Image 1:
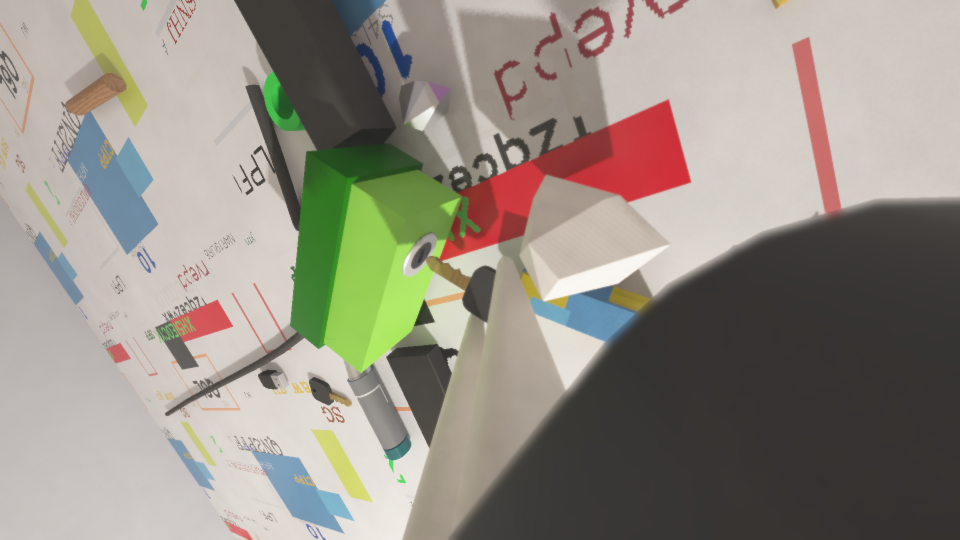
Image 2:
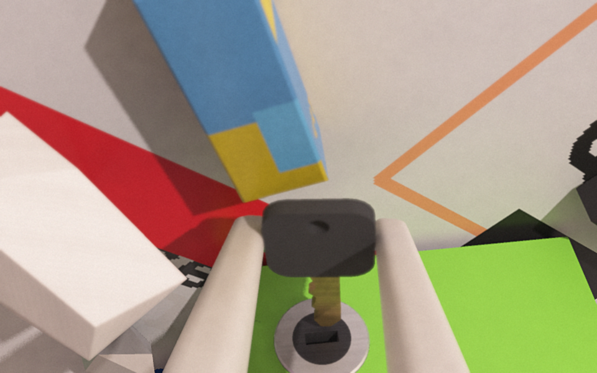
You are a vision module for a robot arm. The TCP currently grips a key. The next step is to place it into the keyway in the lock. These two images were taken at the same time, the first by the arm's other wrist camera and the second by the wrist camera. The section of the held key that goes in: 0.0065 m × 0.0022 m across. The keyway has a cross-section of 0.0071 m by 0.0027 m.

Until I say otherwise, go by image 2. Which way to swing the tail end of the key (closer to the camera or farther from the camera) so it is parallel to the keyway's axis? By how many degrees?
Farther, 1 degree
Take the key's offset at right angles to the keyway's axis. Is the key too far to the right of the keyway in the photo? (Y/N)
Y
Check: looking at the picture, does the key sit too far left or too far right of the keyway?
Too far right
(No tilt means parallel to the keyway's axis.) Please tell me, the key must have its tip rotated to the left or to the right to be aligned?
To the left.
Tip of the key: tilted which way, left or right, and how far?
3° to the right
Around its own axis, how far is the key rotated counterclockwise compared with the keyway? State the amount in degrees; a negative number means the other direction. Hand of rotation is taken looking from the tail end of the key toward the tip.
-8
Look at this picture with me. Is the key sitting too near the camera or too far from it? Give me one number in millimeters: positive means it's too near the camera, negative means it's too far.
-3 mm
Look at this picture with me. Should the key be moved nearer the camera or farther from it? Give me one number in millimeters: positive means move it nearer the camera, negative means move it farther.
+3 mm
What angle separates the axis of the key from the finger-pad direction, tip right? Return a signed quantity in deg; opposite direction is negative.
3
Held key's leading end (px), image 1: [428, 258]
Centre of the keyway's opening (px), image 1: [421, 255]
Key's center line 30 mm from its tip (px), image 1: [490, 296]
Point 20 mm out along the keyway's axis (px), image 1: [462, 283]
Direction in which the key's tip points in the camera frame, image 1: [-0.83, -0.49, 0.24]
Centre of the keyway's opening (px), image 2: [321, 337]
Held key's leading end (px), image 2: [326, 321]
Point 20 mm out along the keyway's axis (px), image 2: [323, 287]
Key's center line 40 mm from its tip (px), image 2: [317, 206]
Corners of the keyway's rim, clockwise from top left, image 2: [304, 333], [337, 330], [339, 341], [306, 345]
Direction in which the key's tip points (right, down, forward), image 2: [0.07, 0.63, 0.77]
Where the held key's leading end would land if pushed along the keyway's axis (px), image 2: [325, 326]
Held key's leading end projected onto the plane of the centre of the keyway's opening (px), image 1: [424, 255]
